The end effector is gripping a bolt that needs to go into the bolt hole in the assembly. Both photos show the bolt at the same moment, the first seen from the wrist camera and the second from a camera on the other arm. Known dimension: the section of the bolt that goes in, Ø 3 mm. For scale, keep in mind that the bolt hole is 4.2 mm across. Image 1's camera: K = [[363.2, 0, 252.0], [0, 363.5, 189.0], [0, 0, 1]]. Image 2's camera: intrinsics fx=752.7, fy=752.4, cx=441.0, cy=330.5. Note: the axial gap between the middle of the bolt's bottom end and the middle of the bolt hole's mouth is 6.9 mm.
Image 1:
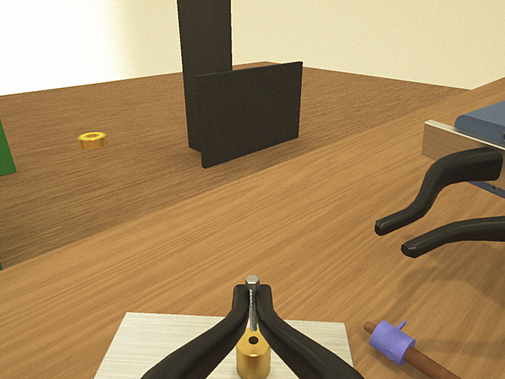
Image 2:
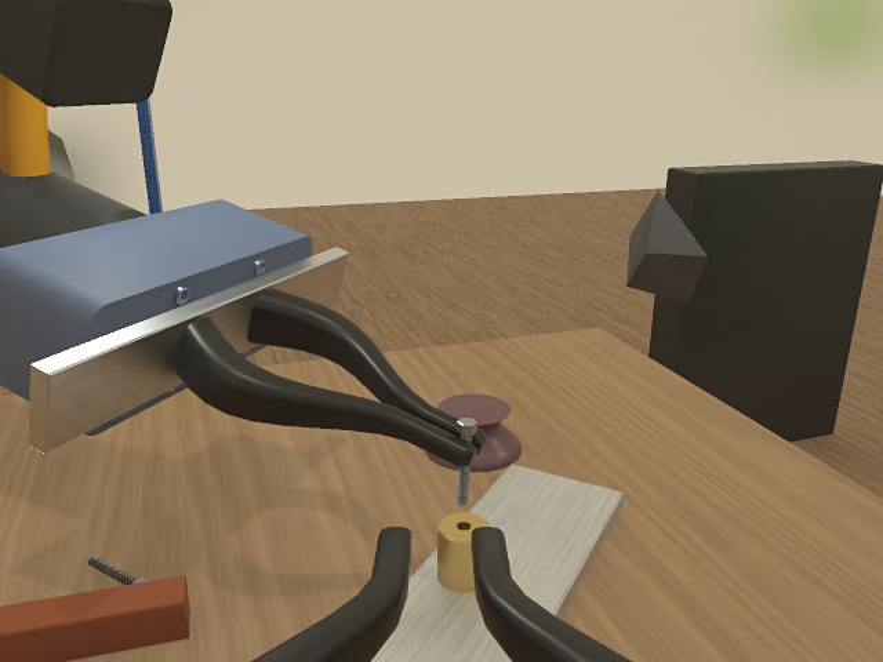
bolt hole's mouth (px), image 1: x=253, y=340
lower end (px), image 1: x=253, y=329
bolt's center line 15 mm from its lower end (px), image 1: x=252, y=299
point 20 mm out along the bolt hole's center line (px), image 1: x=253, y=303
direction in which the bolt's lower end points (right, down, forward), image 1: [0.02, 0.91, 0.42]
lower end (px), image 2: x=462, y=504
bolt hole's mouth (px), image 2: x=463, y=526
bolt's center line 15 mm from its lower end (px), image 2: x=465, y=455
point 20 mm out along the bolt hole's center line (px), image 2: x=465, y=462
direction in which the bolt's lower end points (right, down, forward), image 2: [-0.04, 0.94, 0.32]
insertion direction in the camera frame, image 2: [-0.01, 0.94, 0.33]
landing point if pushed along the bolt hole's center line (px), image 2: x=461, y=525
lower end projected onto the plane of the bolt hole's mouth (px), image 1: x=253, y=341

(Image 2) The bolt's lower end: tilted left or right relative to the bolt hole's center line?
left

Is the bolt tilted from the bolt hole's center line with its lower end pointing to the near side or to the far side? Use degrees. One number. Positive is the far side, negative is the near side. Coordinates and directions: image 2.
0

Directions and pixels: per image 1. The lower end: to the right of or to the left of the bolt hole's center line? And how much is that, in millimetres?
right, 0.1 mm
